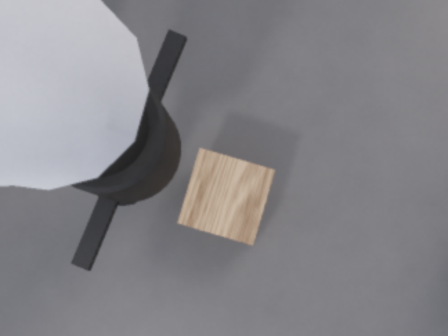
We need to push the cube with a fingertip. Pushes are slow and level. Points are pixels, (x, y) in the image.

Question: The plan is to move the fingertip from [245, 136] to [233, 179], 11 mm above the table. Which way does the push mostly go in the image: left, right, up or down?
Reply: down

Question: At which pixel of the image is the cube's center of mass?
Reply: [227, 199]

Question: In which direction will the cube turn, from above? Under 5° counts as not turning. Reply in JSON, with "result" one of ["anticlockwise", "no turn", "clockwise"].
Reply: {"result": "no turn"}
